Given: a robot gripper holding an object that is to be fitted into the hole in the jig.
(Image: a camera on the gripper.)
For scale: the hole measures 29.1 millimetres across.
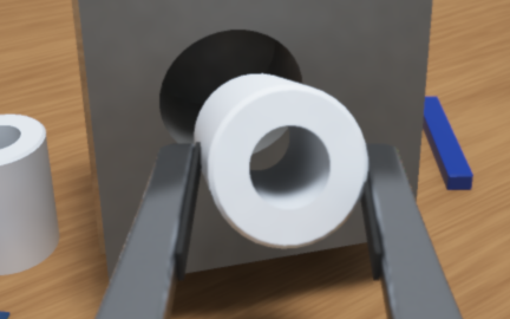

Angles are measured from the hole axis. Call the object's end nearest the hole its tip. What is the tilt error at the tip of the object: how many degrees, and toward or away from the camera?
23.8° away from the camera
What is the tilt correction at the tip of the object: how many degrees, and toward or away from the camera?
23.8° toward the camera
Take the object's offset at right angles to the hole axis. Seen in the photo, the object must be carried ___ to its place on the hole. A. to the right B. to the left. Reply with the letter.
B
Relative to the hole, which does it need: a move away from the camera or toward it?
toward
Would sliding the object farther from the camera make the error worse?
Yes
